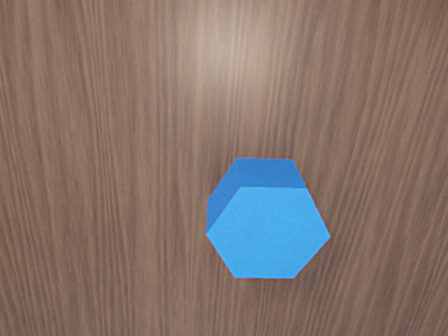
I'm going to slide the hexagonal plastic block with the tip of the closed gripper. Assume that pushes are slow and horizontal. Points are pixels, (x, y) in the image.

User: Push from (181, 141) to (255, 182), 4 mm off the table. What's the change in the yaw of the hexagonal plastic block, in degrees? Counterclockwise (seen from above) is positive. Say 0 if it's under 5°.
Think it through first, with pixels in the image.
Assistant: In the image, it goes mostly right.
The center of mass is at (264, 217). Projected to the push's height, it's at (261, 204).
The push's line passes above the center of mass.
Pushing right, above the center of mass, turns it clockwise.
Answer: -18
